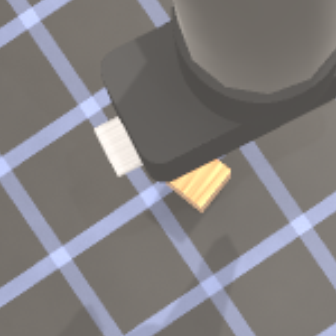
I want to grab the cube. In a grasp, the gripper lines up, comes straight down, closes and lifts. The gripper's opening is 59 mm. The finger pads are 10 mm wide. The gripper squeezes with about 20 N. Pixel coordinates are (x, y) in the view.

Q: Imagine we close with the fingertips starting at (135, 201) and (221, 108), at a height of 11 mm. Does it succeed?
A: Yes
